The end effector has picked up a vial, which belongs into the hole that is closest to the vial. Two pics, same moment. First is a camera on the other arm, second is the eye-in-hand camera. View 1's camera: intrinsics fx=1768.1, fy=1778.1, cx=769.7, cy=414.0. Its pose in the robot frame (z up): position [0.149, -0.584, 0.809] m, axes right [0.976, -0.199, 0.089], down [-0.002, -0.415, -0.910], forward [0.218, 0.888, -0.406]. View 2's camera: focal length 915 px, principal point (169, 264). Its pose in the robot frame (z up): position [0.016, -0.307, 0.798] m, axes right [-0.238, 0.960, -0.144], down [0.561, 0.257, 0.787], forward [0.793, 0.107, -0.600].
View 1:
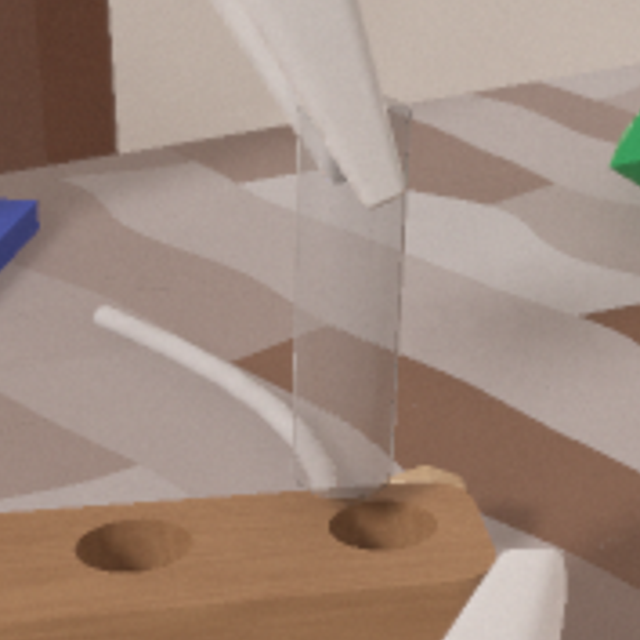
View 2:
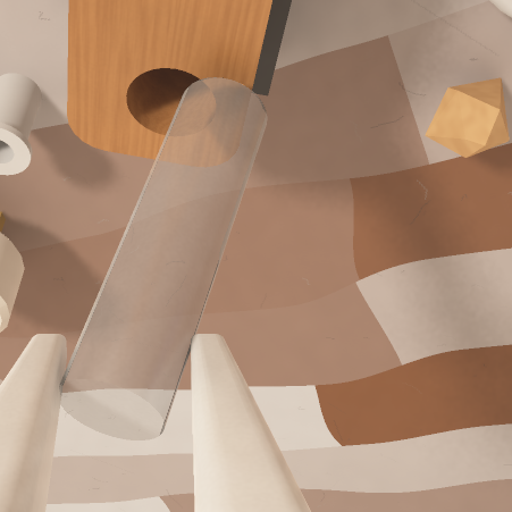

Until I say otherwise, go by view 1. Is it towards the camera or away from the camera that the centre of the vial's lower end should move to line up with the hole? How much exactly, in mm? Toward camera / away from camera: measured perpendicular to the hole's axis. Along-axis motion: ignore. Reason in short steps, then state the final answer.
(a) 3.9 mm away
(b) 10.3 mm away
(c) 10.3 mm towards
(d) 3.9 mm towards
View 1: tip at (342, 474), hole at (383, 524)
View 2: tip at (225, 109), hole at (171, 103)
Let g be the gap along the axis, d the offset away from view 1's camera, and s the offset to the right in view 1
s ≈ -7.2 mm
In view 1 it looks 9.2 mm out along the axis: 0.88 g + 0.47 d + 0.01 s = 9.2
In view 2 it looks 10.9 mm across the axis (right is positive): 1.0 d - 0.08 s = 10.9
Solving: g = 5.0 mm, d = 10.3 mm
So: c
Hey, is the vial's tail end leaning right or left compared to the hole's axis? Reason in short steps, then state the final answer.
Tip at (342, 474)
50 mm back along its center line: (350, 229)
If it were straight, that would be at (339, 213)
The difference has a component of 11.4 px right
At about 6.03 px/mm, that's 11.4 / 6.03 = 1.9 mm
Its tail end leans asin(1.9 / 50) = 2° that way, so its tip points left
So: right
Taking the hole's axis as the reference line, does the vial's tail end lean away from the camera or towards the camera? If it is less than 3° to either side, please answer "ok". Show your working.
If it were straight, the vial would be seen about 64° from end-on
It's seen about 55° from end-on
Its tail end leans 64 - 55 = 9° towards the camera, so its tip points away from the camera
So: towards
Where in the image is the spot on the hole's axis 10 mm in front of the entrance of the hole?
(383, 475)
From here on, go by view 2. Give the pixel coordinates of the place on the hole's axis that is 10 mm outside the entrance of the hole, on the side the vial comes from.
(164, 136)
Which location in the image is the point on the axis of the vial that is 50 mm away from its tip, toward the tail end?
(151, 303)
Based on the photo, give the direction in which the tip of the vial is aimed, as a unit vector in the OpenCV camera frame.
[0.29, -0.76, 0.58]
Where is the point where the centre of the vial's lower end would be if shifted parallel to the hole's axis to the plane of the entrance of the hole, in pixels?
(227, 92)
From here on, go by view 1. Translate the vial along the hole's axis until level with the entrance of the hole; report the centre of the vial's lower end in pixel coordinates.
(342, 499)
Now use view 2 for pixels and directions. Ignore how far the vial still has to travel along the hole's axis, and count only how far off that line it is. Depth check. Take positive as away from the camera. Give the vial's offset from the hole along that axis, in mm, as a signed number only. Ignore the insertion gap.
-5.9
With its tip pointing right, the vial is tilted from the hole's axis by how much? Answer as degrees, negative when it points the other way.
+8
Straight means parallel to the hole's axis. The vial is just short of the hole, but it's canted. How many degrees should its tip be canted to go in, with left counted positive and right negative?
+8°
